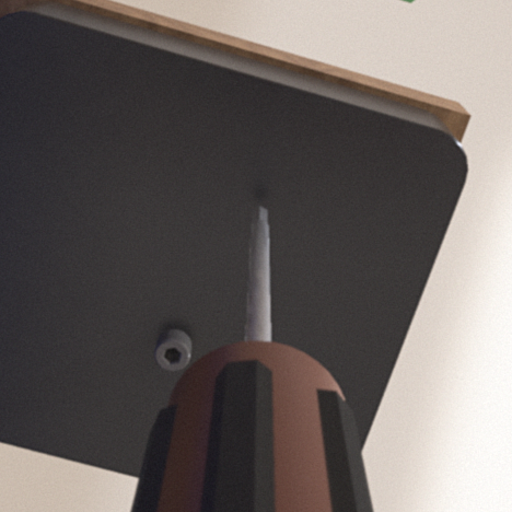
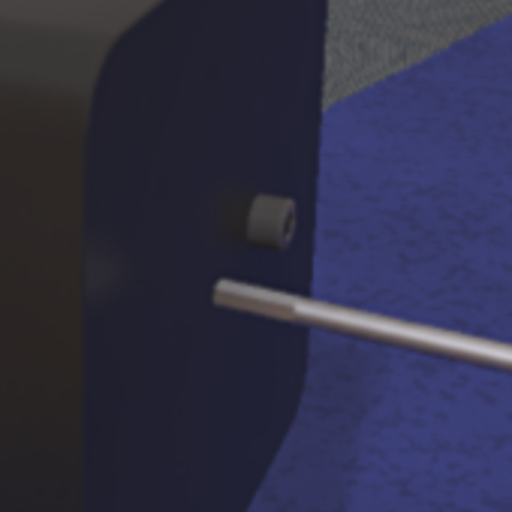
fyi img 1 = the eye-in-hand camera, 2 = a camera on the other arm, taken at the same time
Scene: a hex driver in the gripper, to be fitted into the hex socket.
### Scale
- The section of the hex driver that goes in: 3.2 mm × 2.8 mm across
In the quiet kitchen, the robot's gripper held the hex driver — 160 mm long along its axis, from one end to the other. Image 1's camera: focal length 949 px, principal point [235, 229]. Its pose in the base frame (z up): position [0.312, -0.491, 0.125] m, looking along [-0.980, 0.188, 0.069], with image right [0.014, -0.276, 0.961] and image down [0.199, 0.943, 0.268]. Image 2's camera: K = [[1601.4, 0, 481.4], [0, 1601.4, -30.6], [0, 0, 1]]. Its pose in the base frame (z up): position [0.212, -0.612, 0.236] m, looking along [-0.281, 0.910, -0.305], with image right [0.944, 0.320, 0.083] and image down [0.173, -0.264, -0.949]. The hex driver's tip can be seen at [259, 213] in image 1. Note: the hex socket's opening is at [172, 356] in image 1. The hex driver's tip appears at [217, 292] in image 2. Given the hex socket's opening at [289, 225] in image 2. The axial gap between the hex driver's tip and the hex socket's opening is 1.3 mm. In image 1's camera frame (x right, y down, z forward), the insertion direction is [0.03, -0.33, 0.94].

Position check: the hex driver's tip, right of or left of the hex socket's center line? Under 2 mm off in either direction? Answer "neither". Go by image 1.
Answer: Right
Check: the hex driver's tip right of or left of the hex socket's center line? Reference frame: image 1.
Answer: Right
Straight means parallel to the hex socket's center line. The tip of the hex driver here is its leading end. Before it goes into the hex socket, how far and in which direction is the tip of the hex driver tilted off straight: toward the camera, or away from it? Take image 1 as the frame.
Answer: 4.0° away from the camera
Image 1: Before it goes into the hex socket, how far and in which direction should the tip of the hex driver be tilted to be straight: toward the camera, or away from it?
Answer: 4.0° toward the camera
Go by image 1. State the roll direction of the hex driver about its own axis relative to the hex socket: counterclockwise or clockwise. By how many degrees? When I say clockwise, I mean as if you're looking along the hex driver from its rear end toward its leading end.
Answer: Counterclockwise, 16.0°
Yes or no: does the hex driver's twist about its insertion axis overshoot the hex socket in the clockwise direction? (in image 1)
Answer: No
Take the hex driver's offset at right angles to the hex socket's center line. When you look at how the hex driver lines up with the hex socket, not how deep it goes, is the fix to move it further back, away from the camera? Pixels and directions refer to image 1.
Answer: Yes
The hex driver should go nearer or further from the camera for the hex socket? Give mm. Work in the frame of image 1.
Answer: Further, 32.4 mm.
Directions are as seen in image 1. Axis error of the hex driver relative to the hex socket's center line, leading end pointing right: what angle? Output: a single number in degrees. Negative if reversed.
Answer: 0.7
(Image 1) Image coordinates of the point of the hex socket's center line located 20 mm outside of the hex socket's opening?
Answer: [162, 406]
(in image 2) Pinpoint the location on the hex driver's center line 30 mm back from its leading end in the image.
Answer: [465, 349]
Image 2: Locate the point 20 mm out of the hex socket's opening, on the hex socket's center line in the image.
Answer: [430, 248]
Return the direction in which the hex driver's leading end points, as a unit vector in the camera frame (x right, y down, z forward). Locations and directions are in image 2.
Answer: [-0.96, -0.17, 0.20]
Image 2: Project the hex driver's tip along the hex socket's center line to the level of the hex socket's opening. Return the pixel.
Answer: [206, 290]
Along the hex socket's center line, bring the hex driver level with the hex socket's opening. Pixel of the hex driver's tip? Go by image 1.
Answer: [259, 211]
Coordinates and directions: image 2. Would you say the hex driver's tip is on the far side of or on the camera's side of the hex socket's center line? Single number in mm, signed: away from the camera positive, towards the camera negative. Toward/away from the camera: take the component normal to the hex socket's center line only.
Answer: -33.8
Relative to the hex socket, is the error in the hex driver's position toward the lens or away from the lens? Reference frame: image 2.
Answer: Toward the lens
